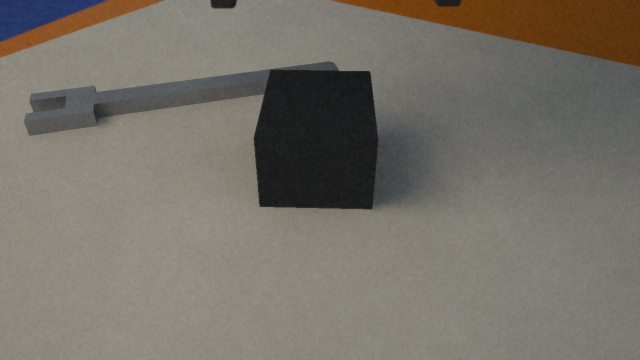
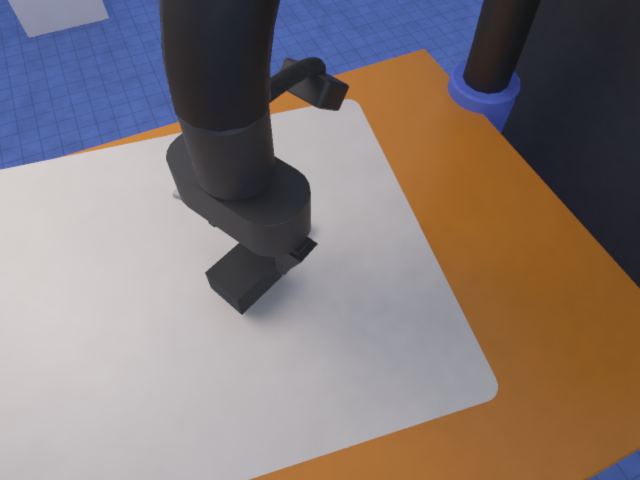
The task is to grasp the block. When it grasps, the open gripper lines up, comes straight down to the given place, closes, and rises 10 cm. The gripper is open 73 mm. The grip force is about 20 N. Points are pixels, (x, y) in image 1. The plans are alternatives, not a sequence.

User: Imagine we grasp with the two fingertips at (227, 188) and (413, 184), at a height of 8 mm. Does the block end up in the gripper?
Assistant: Yes

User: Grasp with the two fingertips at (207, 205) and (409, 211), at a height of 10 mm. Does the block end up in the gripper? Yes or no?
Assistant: No

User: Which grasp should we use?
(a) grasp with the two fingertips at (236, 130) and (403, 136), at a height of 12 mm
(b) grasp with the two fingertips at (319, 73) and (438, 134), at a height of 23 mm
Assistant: (a)

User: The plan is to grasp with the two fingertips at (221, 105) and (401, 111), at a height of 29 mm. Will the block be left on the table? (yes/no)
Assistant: no

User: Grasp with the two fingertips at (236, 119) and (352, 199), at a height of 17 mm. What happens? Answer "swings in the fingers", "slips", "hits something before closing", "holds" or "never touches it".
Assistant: slips

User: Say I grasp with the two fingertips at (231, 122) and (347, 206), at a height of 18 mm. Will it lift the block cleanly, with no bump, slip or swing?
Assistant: No

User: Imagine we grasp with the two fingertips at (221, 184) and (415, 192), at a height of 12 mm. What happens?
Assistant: It's held firmly, and lifts cleanly.

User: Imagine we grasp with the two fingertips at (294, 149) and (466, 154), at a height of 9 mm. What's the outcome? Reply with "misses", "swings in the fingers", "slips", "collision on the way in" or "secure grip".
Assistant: collision on the way in

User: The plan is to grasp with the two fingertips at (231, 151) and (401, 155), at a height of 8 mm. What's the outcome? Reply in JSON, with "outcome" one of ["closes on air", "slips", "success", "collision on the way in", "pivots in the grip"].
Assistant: {"outcome": "success"}

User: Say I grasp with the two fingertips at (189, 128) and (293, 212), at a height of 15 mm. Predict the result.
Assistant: It slips out as the fingers close.

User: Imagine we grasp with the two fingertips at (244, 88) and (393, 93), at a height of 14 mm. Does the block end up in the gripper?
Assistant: No

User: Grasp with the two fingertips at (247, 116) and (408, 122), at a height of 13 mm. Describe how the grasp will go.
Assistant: It's held firmly, and lifts cleanly.
